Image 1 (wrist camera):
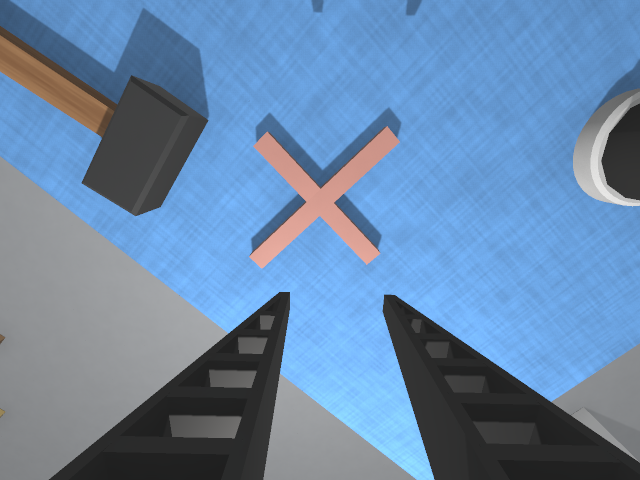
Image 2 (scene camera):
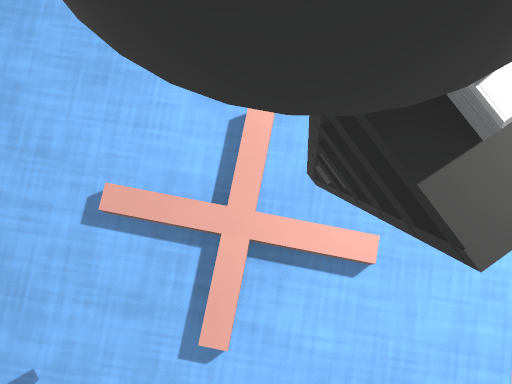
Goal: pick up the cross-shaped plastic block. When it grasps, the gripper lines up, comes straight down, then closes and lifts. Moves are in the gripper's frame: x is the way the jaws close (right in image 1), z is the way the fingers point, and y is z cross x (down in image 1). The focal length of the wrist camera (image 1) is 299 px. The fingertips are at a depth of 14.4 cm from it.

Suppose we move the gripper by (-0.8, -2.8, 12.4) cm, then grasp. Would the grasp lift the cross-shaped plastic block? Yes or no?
Yes

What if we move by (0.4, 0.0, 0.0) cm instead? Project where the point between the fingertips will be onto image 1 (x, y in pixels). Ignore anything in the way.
(344, 302)

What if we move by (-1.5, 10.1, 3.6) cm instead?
(305, 405)

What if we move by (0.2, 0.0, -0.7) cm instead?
(340, 310)

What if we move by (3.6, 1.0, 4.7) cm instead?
(388, 280)

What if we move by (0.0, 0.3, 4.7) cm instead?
(332, 268)

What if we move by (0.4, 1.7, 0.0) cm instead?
(344, 332)

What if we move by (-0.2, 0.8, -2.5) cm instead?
(334, 348)

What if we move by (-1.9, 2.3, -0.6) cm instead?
(295, 348)
